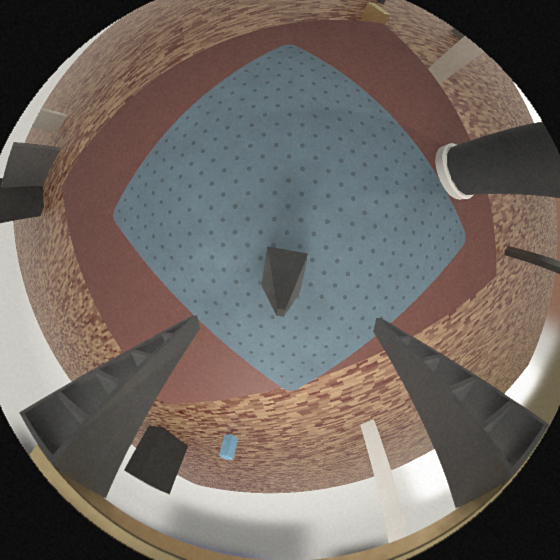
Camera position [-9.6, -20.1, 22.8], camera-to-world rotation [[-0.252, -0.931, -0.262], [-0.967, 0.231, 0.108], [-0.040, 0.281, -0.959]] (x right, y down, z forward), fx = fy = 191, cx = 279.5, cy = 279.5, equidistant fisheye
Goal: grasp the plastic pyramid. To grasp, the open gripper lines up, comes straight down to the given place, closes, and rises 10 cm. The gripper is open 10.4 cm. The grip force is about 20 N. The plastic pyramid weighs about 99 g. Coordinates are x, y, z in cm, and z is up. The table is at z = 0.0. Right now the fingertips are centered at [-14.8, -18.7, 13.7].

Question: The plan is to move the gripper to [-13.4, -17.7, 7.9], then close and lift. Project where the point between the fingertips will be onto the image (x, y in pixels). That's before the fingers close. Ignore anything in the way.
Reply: [270, 277]

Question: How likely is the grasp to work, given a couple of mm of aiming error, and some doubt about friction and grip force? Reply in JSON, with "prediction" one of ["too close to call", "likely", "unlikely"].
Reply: {"prediction": "too close to call"}

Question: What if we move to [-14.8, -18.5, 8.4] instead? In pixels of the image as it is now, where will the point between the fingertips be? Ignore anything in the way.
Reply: [284, 294]

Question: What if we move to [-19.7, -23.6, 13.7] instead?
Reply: [373, 367]

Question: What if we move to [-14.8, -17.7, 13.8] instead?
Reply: [269, 331]

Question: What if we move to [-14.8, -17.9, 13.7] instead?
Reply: [272, 329]

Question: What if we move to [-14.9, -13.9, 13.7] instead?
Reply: [210, 340]

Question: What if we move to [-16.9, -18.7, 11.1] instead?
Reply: [293, 332]

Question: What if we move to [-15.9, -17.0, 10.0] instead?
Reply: [269, 318]

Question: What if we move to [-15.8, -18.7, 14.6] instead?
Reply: [291, 350]
